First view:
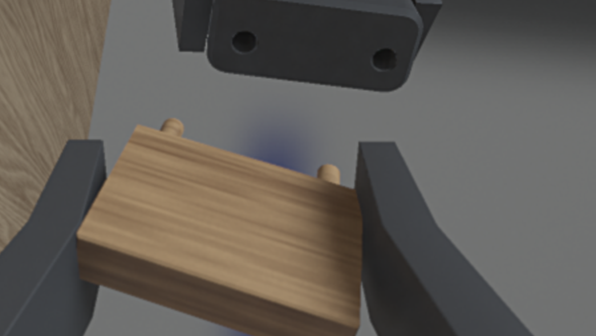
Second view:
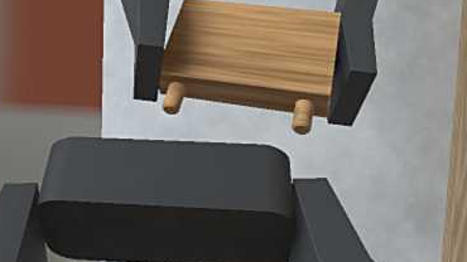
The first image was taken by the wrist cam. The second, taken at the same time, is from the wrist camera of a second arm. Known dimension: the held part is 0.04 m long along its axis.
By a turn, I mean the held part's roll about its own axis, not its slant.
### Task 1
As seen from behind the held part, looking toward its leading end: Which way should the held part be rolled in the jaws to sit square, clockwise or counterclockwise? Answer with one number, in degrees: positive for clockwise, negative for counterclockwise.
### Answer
-12
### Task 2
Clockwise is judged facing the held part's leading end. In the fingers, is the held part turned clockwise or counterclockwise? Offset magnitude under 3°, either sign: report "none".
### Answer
Counterclockwise
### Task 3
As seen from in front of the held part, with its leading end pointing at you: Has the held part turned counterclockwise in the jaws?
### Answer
Yes
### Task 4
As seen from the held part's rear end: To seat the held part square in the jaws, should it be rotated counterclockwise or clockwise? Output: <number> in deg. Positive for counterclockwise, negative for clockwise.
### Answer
12
